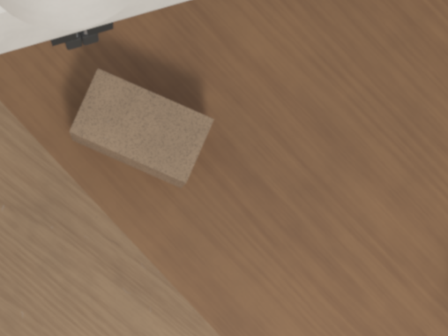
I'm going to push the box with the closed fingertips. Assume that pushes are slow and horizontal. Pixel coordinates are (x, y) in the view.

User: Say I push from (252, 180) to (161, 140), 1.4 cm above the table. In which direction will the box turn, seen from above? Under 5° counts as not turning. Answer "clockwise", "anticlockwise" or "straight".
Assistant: straight
